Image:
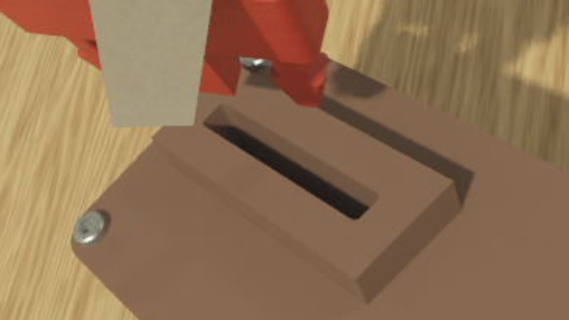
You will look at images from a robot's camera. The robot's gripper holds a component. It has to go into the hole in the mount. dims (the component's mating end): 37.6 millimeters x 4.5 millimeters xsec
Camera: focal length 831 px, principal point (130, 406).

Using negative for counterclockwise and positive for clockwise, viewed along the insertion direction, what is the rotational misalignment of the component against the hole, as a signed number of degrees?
-26.3°
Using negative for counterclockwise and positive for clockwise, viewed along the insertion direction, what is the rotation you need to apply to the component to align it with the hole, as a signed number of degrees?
+26.3°
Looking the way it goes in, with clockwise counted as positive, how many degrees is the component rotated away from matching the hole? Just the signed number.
-26.3
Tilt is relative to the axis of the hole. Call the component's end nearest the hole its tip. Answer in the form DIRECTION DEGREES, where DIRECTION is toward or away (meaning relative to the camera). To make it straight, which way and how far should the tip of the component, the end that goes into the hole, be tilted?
toward 27.2
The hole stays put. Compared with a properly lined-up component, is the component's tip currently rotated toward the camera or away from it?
The tip is rotated 27.2° away from the camera.
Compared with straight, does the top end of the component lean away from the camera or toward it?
toward
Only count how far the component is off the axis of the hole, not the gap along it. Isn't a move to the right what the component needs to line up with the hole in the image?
Yes
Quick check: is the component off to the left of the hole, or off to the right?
It's off to the left.
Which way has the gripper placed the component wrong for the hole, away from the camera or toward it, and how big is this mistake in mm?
Away from the camera, 10 mm.
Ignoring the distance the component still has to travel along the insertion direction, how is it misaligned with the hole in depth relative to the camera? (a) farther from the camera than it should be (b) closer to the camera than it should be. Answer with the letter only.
a
